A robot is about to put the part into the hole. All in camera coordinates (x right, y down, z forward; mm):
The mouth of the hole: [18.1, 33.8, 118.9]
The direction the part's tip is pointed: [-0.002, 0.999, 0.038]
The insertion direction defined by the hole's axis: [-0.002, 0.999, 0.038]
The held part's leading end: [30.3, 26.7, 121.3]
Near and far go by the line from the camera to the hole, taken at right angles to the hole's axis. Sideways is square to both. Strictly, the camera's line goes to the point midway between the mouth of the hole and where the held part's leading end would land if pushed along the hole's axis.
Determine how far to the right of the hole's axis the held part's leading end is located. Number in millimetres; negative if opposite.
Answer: 11.3

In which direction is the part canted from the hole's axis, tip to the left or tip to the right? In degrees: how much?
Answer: 0.0°

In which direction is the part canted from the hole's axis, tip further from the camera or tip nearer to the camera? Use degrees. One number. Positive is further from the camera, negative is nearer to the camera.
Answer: 0.0

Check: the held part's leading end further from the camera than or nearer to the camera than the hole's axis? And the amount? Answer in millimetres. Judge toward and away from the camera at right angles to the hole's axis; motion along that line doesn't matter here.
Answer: 5.0 mm further
